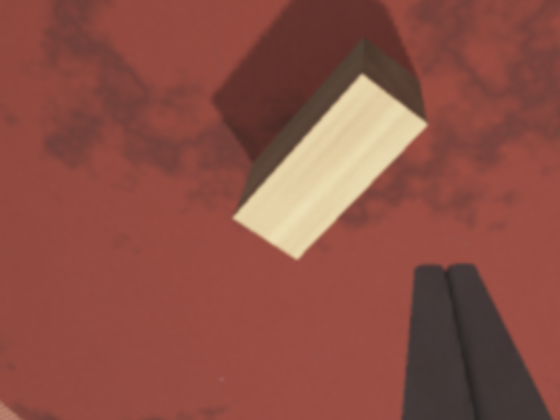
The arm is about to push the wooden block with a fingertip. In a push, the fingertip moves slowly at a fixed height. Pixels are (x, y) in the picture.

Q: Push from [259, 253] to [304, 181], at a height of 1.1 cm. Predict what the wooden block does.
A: It slides along with almost no turn.

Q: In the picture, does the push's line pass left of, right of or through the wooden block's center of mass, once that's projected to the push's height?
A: Through it

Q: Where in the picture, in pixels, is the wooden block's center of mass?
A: [330, 146]
